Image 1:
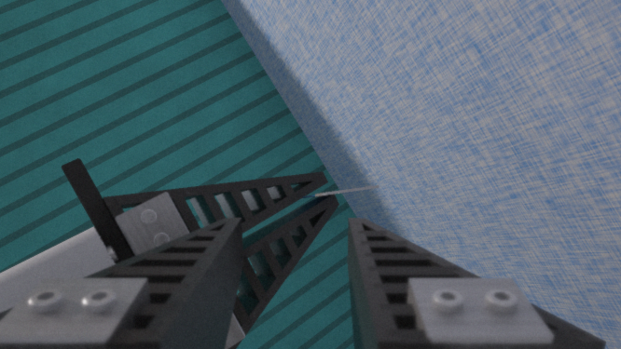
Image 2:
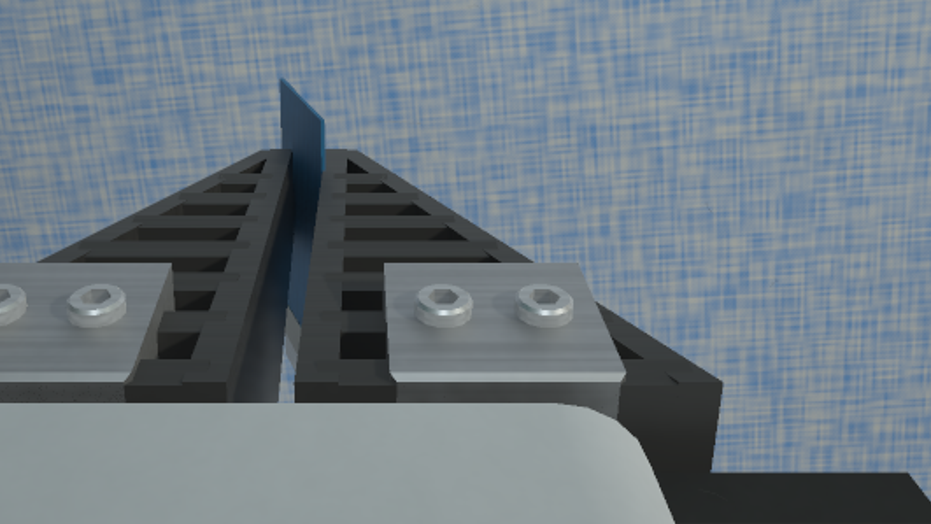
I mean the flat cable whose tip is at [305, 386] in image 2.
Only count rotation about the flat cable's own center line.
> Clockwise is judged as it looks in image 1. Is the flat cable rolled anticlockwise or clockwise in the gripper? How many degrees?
20° clockwise
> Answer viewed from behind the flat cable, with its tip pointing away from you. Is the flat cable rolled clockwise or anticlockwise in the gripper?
anticlockwise
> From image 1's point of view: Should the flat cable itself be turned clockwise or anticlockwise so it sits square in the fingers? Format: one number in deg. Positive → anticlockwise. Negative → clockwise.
+20
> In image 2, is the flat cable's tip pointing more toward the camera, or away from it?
away
